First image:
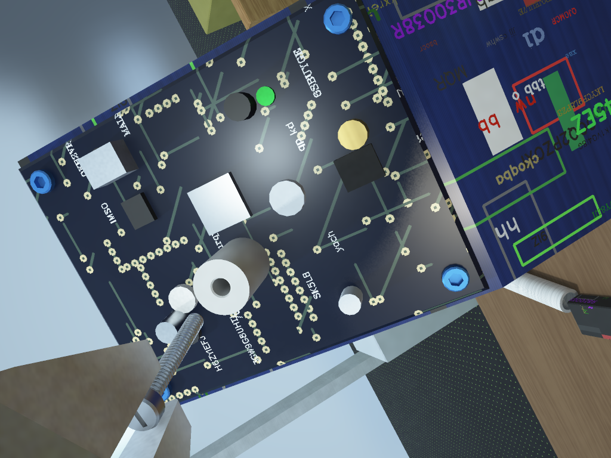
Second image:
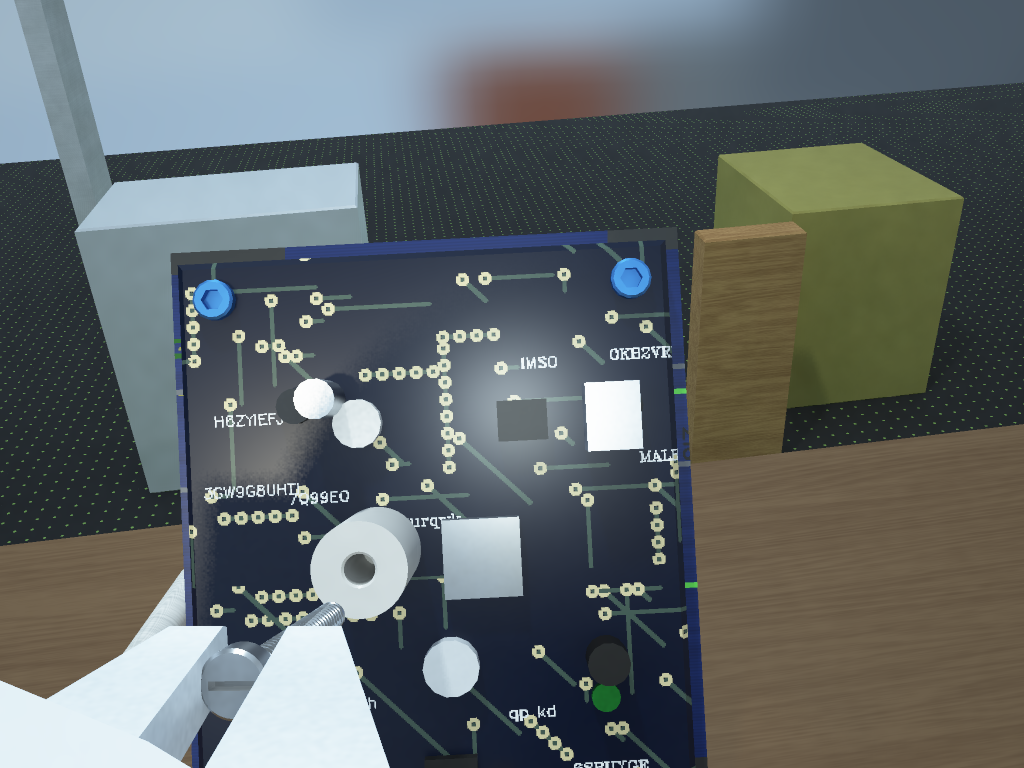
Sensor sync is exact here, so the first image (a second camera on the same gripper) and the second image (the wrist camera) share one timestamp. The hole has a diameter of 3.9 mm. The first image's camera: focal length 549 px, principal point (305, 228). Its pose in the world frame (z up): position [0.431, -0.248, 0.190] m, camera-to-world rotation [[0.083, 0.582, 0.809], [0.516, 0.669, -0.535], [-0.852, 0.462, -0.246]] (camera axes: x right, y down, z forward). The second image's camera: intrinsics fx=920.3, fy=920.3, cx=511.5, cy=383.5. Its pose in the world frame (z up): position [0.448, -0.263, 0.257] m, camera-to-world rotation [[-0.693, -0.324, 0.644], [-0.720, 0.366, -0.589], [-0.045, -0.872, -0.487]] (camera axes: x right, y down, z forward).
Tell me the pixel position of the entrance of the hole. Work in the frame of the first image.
(220, 287)

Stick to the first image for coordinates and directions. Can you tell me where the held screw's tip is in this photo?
(195, 319)

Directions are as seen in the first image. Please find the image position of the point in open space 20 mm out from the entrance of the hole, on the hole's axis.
(181, 329)

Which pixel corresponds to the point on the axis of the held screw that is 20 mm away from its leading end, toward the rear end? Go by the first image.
(149, 395)

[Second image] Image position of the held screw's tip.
(332, 615)

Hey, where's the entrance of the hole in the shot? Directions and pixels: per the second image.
(359, 570)

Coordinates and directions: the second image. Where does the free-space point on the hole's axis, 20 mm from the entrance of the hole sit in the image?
(326, 604)

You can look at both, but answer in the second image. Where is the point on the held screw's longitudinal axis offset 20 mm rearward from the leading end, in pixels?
(253, 670)

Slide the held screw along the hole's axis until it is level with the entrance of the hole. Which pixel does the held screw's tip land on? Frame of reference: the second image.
(359, 584)

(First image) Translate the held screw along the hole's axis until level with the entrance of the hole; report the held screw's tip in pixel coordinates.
(228, 284)

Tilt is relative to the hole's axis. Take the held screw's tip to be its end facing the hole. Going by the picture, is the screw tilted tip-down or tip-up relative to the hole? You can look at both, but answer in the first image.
tip-up

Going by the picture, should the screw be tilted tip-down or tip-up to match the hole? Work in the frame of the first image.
tip-down

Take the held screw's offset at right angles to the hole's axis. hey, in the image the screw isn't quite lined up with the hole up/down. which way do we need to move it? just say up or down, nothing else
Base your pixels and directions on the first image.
down

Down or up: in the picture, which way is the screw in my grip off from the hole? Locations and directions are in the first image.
up
